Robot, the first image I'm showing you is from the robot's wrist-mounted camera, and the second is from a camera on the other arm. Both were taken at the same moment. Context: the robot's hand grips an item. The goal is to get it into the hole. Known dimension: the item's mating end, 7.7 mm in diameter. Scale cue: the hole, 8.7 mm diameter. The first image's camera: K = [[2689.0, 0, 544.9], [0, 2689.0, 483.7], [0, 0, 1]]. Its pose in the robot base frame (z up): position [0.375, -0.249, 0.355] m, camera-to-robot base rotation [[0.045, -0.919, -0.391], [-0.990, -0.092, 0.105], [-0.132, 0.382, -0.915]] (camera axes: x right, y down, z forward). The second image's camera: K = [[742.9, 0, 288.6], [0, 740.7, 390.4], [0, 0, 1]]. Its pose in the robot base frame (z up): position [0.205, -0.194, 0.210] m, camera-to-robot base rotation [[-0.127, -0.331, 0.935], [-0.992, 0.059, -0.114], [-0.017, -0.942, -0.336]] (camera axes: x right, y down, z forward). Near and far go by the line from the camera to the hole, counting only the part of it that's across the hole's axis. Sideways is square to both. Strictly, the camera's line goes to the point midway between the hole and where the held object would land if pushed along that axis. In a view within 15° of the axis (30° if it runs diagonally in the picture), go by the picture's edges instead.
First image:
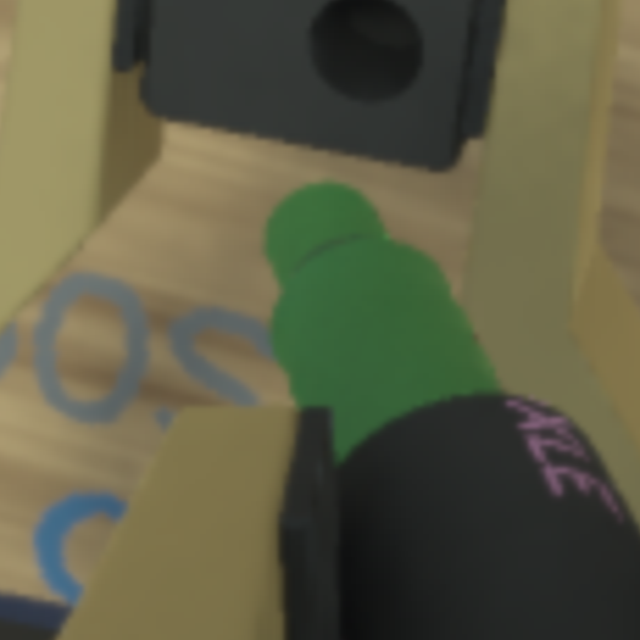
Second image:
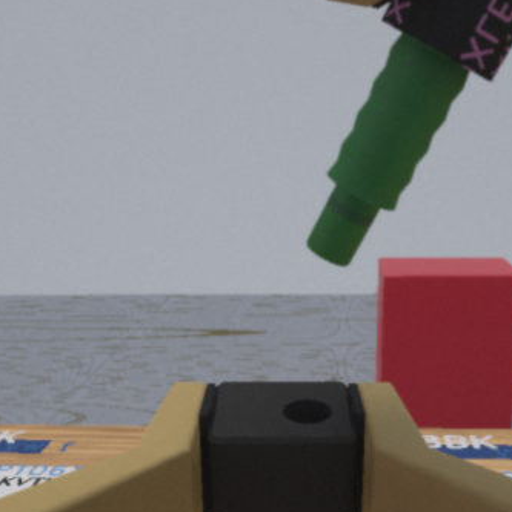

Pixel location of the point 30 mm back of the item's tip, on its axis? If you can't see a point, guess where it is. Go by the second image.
(426, 69)

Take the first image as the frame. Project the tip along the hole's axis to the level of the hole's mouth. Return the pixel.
(401, 60)

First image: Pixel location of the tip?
(319, 231)

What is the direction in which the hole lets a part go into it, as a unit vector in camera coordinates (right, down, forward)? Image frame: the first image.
[0.14, -0.52, 0.85]

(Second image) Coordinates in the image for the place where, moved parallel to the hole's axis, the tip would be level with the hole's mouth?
(322, 412)

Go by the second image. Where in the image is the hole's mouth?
(307, 411)

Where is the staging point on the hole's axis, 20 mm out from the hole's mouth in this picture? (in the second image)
(309, 305)

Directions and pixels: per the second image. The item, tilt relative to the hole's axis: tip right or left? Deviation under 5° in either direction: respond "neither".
left

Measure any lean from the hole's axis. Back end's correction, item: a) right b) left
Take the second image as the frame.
b

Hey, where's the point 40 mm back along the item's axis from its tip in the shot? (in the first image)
(497, 604)

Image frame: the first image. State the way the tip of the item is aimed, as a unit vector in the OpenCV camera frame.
[-0.30, -0.57, 0.76]

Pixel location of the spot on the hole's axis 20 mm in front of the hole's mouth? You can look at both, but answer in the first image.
(308, 159)

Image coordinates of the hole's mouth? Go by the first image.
(366, 47)

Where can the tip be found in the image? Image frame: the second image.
(327, 253)

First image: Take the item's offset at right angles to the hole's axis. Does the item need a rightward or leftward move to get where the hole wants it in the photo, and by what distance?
Leftward, 2.7 mm

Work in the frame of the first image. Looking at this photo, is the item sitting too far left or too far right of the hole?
It's sitting too far right.
